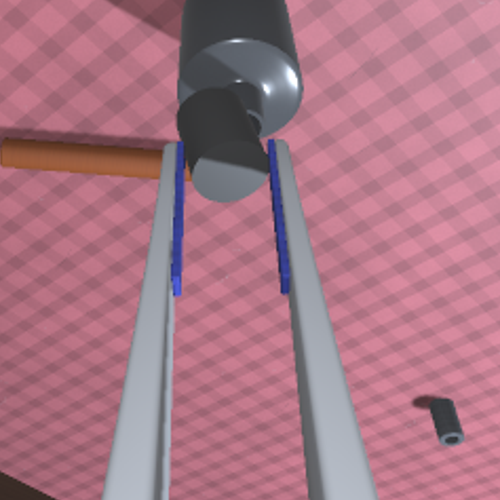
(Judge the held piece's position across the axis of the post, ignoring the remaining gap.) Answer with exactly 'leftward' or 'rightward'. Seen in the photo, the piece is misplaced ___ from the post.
leftward

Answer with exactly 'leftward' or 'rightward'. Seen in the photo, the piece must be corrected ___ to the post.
rightward

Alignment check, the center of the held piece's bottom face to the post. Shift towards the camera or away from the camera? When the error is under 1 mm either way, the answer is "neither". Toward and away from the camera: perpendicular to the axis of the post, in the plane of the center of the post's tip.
away

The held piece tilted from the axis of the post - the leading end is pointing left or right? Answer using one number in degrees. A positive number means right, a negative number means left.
-12

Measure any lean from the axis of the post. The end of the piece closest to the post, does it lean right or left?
It leans left.

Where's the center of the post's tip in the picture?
(242, 128)

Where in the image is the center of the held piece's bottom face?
(210, 116)

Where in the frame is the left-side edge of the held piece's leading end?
(175, 122)

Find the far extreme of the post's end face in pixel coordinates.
(242, 145)

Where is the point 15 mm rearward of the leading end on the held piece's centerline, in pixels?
(223, 151)

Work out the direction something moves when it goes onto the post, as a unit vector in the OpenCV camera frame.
[0.03, -0.57, 0.82]

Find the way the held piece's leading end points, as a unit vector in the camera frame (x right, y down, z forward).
[-0.18, -0.54, 0.82]

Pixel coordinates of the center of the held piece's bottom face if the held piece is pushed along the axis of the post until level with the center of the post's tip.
(210, 110)
